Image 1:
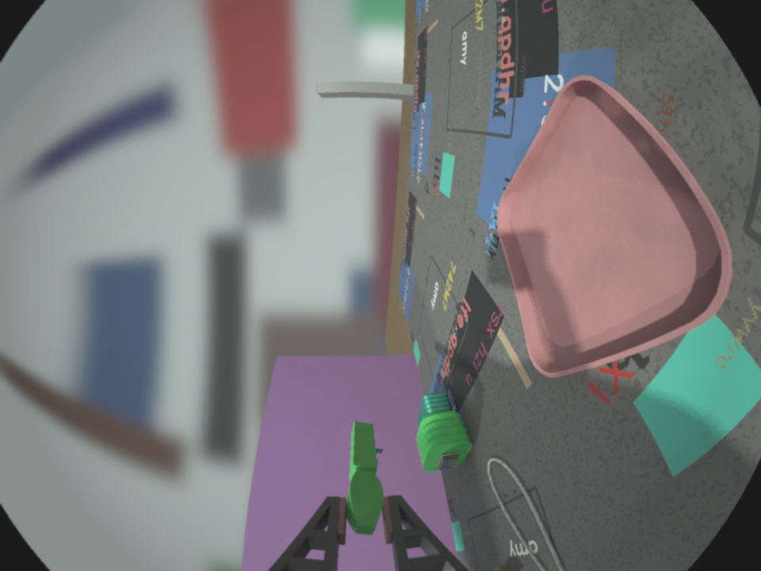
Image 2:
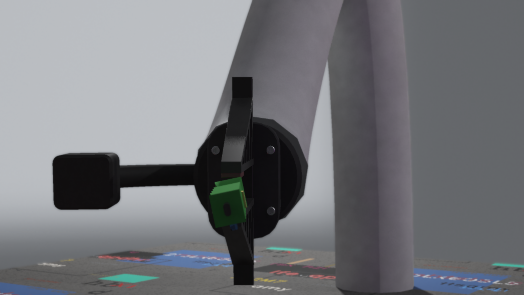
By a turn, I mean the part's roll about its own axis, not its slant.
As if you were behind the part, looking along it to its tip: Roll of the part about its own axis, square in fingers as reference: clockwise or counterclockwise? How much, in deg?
Clockwise, 11°
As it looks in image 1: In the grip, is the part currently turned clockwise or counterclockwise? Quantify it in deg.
Clockwise, 11°
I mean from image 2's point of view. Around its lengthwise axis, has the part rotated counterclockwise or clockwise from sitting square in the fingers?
Counterclockwise
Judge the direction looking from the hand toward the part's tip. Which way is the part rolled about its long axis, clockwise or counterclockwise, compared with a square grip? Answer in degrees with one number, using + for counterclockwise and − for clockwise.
-11
